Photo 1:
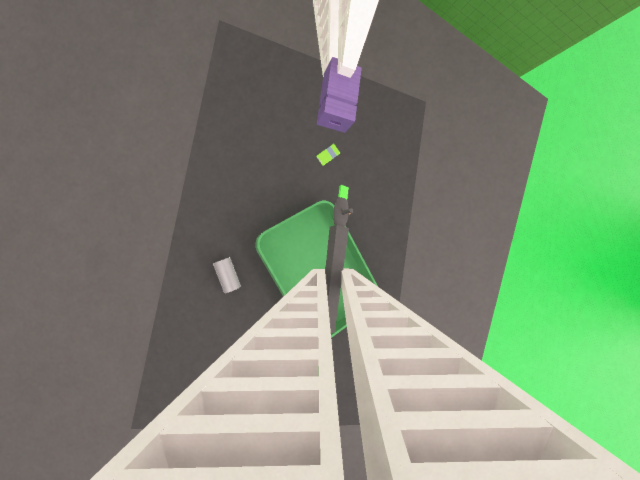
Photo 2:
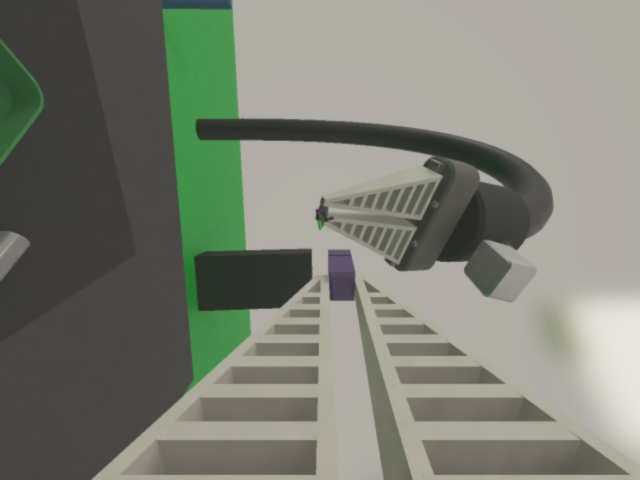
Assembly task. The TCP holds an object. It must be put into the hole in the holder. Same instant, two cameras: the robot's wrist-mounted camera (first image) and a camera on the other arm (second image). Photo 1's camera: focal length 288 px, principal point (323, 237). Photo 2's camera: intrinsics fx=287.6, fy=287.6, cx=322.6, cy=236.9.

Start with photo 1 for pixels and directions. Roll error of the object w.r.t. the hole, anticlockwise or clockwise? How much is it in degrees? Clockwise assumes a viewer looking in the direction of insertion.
Can't tell exactly from this view: probably between 33.0° clockwise and 3.0° clockwise. A closer look or another angle would help.

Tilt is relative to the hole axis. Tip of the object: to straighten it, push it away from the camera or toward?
Toward

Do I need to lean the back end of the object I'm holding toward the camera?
No.

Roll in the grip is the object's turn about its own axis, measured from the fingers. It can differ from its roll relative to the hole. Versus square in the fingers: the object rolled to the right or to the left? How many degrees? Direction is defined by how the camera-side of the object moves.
Unclear from this view: somewhere between 6.0° right and 36.0° right. I'd look again from closer, or from another side.

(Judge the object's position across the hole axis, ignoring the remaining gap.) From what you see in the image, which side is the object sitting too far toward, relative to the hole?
The right

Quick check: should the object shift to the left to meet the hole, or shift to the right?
It should shift to the left.

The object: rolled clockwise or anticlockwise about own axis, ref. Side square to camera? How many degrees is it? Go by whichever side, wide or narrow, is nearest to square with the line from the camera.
Hard to tell from this view: probably between 59.0° clockwise and 12.0° clockwise. I'd look again from closer, or from another side.

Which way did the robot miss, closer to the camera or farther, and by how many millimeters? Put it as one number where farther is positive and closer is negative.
+12 mm

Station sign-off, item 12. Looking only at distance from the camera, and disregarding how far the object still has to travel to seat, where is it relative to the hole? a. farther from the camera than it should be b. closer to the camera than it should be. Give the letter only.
a
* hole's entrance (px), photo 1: (335, 123)
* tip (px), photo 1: (344, 186)
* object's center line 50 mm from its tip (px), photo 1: (329, 307)
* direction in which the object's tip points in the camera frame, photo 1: [0.13, -0.97, 0.19]
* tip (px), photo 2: (319, 226)
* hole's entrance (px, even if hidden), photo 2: (338, 262)
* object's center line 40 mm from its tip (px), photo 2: (323, 208)
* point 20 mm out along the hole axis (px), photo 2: (336, 246)
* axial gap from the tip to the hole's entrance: 21 mm
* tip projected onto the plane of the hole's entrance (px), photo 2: (318, 241)
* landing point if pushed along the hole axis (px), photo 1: (349, 139)

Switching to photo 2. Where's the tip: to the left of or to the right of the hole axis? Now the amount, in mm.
left, 9 mm

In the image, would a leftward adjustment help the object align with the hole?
No
